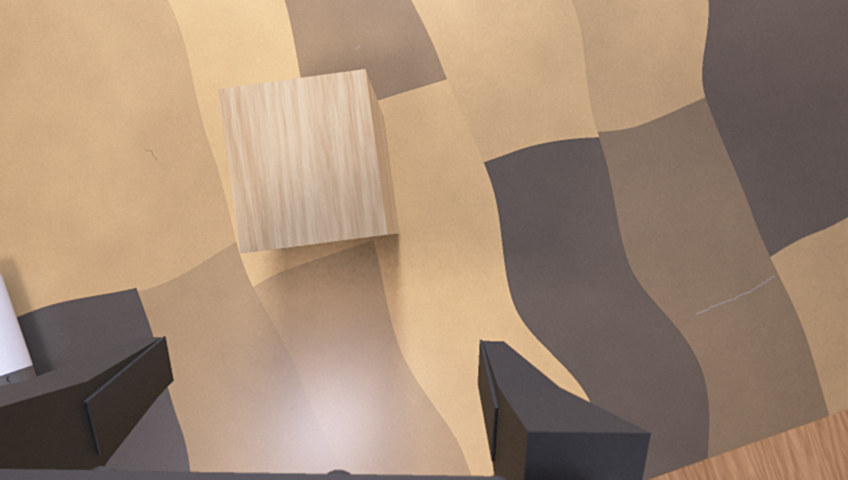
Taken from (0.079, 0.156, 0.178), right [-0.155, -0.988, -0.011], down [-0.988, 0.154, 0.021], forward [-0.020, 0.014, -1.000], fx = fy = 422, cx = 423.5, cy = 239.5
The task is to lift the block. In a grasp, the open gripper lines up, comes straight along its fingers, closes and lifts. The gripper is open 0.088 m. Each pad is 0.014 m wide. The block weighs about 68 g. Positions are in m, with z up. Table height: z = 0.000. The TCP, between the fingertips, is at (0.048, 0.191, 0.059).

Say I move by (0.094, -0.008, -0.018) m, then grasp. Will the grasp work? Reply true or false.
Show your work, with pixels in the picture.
Open fingertips: (178, 53) and (451, 54)
Their height above the table: 0.041 m
Way in: clear.
The fingers overlap it by 0.013 m from their tips.
They meet a corner or a slope.
That's too steep for friction to hold.
Answer: false
